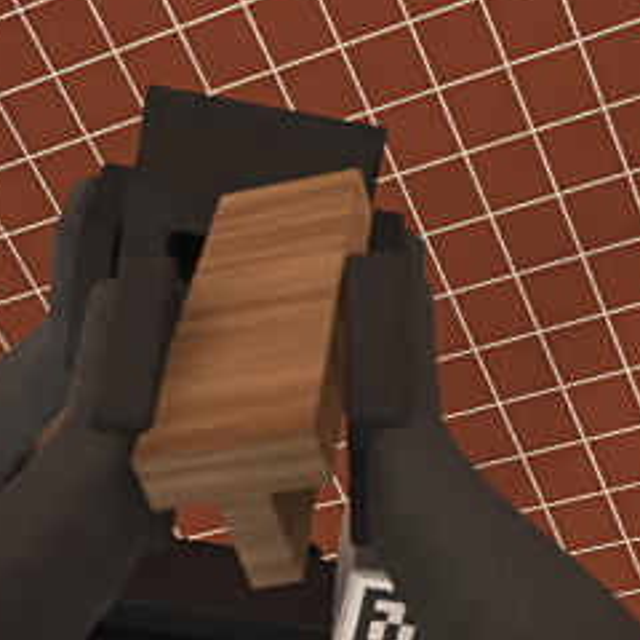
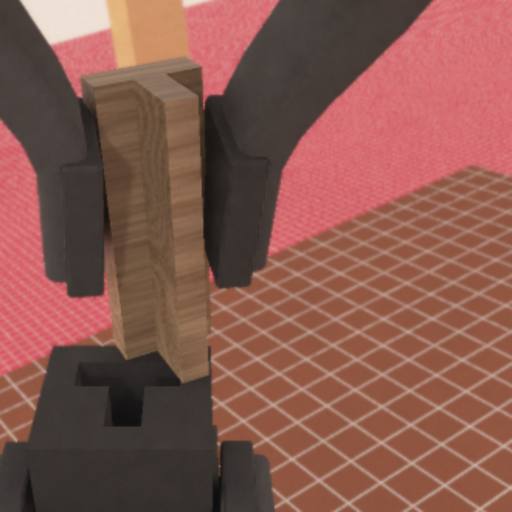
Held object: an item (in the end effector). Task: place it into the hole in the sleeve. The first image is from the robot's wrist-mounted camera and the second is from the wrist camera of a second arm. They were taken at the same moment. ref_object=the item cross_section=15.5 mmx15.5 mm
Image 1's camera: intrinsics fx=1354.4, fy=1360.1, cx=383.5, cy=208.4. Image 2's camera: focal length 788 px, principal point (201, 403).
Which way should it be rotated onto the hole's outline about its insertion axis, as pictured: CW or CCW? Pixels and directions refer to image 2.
CW
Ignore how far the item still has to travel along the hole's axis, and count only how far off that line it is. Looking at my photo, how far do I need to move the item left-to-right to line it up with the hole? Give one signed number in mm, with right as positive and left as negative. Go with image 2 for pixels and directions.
-8 mm
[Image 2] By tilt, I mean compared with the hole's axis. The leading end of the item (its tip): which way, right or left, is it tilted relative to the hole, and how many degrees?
Right, 3°
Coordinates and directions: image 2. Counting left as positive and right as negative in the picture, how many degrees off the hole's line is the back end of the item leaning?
3°
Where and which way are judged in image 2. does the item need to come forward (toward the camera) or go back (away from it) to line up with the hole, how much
forward, 10 mm
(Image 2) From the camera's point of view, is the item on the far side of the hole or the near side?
The far side
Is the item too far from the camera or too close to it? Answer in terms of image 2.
Too far from the camera, by 10 mm.
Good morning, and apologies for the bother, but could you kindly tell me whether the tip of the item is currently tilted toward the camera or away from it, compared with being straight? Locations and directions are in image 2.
Away
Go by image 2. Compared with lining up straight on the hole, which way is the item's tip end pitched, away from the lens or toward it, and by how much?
Away from the lens, 2°
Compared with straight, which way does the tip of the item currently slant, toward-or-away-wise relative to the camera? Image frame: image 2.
Away from the camera
